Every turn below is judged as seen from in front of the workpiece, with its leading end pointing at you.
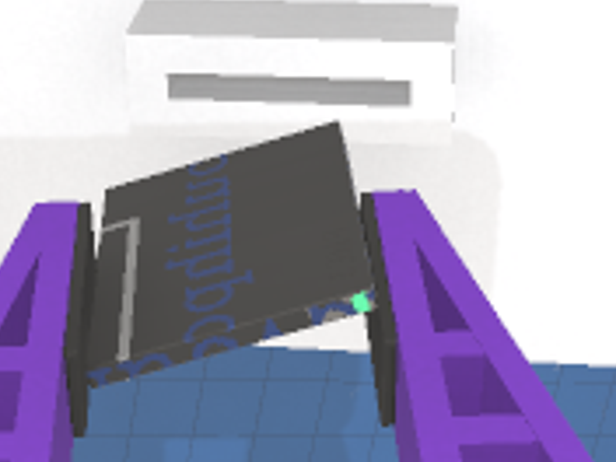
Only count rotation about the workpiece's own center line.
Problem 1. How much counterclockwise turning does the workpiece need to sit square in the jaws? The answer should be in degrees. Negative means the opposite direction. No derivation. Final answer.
+16
